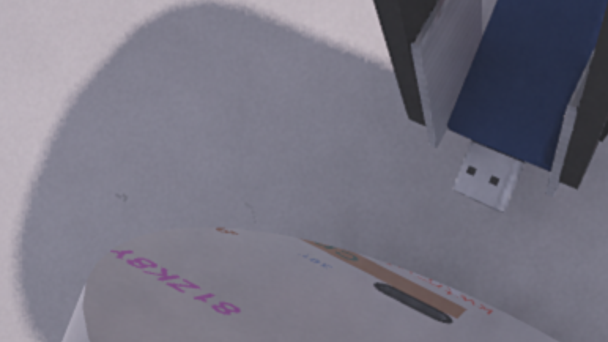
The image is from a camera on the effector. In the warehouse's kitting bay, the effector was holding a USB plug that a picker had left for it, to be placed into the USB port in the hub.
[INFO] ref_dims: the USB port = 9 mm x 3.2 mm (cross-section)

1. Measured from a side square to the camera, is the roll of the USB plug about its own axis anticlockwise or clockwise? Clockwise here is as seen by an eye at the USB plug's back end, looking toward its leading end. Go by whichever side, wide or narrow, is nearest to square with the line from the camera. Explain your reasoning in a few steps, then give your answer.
Across its leading end, its midline runs from (453, 190) to (503, 213)
Square to the camera, that would run from (447, 189) to (506, 213)
So it's rolled about 30° clockwise
So: Clockwise
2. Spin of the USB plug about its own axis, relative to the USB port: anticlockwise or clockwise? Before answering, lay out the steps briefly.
Across its leading end, its midline runs from (453, 190) to (503, 213)
Matched to the USB port, that would run from (448, 189) to (506, 213)
So it's rolled about 21° clockwise
So: Clockwise
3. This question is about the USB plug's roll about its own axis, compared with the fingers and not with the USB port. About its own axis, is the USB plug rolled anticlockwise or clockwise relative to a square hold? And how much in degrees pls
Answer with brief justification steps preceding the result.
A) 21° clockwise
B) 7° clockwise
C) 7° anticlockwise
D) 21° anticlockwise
Across its leading end, its midline runs from (453, 190) to (503, 213)
Square in the fingers, that would run from (448, 189) to (506, 213)
So it's rolled about 21° clockwise
So: A
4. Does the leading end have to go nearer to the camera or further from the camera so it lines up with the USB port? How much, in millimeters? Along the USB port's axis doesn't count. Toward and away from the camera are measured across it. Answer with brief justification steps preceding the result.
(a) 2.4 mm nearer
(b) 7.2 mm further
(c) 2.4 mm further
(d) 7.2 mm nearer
Leading end at (477, 201), USB port at (413, 302)
Gap along the axis ≈ 13.6 mm
Pushed straight in, it lands at (433, 296)
Its miss has a component of 14.7 px further from the camera
Scale that way ≈ 2.04 px/mm
Offset = 14.7 / 2.04 = 7.2 mm
So: d
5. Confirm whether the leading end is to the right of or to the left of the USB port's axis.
Right
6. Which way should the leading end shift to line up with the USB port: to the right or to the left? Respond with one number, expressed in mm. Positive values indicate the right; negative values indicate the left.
-2.0
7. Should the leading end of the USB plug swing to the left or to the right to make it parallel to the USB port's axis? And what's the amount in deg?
2° left
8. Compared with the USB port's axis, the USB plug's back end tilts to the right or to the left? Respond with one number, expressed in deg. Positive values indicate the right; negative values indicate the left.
-2
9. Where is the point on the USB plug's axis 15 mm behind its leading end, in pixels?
(522, 91)
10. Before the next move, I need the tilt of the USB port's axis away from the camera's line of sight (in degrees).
75
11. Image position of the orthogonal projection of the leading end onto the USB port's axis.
(460, 199)
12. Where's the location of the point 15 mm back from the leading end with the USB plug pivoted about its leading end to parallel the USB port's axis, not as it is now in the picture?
(527, 93)
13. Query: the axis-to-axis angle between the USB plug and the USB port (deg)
2
